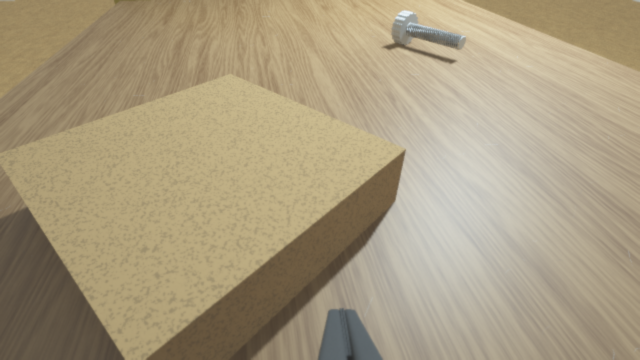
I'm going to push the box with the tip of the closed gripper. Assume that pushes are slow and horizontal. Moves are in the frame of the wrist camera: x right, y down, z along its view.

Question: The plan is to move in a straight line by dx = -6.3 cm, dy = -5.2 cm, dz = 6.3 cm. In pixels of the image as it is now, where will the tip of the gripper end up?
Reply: [233, 189]

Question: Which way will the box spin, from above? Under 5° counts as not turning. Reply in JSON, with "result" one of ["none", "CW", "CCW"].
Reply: {"result": "none"}
